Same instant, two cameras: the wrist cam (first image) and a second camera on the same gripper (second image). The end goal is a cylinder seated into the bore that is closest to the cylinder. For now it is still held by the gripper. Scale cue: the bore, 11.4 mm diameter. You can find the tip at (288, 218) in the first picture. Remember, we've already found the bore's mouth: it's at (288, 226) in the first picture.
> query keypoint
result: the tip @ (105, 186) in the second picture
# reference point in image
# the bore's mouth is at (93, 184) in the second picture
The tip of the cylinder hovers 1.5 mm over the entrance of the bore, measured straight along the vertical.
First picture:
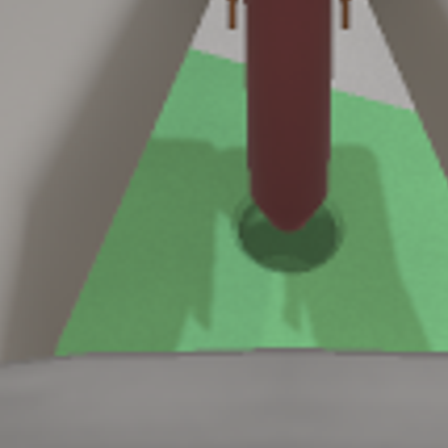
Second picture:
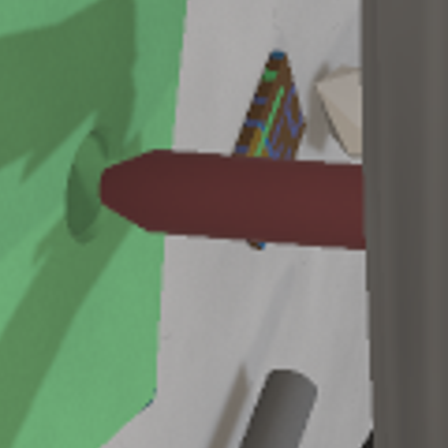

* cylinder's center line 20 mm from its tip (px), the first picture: (288, 94)
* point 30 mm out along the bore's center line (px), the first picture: (304, 60)
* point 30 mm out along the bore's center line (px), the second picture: (355, 240)
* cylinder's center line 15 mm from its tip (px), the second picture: (238, 197)
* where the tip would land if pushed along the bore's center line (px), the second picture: (93, 184)
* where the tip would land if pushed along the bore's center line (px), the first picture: (288, 225)

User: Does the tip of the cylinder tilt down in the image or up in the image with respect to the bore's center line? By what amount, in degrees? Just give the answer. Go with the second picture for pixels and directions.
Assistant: 7° down

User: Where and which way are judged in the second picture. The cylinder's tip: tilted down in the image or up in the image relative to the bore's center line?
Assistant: down

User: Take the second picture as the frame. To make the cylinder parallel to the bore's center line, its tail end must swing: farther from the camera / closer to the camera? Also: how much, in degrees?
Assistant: 4° closer

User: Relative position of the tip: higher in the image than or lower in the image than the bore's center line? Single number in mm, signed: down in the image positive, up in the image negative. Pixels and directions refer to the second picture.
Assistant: -0.1

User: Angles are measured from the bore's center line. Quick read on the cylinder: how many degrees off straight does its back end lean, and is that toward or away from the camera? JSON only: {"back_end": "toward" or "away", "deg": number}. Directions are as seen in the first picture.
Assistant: {"back_end": "away", "deg": 7}

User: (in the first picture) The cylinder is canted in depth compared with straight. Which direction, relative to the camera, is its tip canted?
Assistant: Toward the camera
